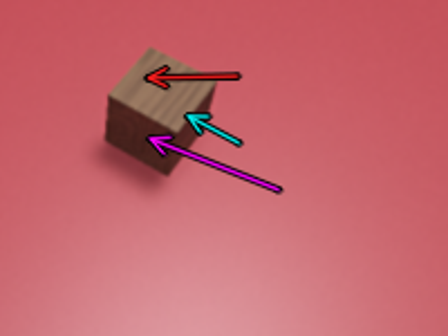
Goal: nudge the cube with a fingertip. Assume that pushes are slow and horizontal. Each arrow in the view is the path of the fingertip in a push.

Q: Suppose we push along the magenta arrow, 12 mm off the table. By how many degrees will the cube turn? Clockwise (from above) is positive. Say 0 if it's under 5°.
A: 45
